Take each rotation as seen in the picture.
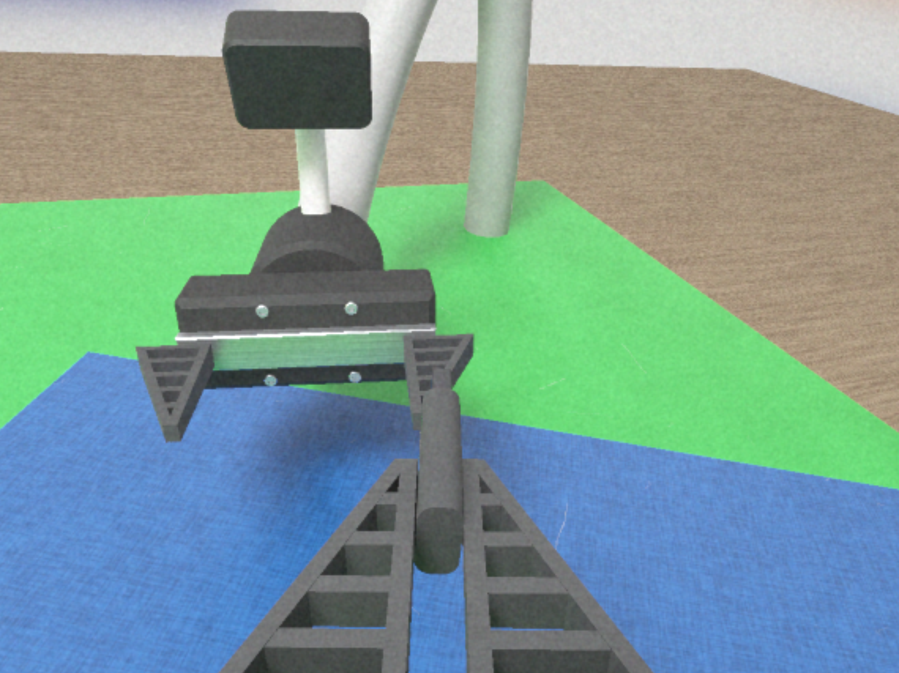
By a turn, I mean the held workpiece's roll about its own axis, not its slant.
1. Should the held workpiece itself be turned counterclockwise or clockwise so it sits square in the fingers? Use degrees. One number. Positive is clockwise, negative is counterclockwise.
-3.8
